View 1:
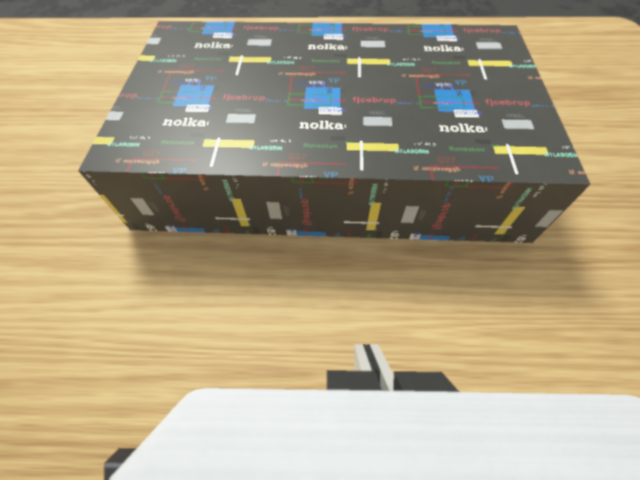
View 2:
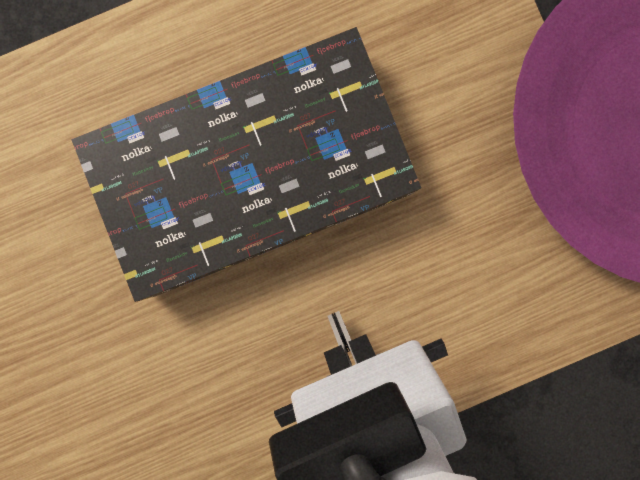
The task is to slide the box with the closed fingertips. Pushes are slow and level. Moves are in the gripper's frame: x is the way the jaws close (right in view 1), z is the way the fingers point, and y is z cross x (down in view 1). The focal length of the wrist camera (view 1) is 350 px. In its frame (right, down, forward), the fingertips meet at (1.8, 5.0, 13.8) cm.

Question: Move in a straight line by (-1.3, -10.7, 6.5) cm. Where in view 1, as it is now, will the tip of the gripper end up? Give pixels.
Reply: (332, 140)

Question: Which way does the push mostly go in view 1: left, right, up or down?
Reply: up

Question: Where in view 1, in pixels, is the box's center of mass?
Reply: (331, 123)

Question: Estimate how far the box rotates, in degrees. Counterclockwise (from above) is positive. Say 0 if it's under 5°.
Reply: 0

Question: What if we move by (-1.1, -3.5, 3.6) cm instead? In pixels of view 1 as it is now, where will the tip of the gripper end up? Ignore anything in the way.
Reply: (336, 269)

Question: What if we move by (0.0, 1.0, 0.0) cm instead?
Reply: (365, 390)
